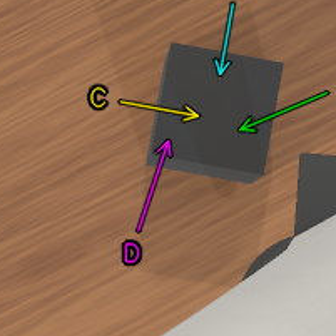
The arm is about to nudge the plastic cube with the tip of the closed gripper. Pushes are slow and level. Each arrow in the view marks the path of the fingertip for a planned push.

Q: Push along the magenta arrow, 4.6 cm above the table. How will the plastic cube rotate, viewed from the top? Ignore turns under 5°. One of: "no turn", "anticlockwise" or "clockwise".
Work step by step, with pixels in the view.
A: The push goes from (138, 230) to (168, 141).
In the view, it goes mostly up.
The center of mass is at (212, 115). Projected to the push's height, it's at (215, 110).
The push's line passes left of the center of mass.
Pushing up, left of the center of mass, turns it clockwise.
Answer: clockwise
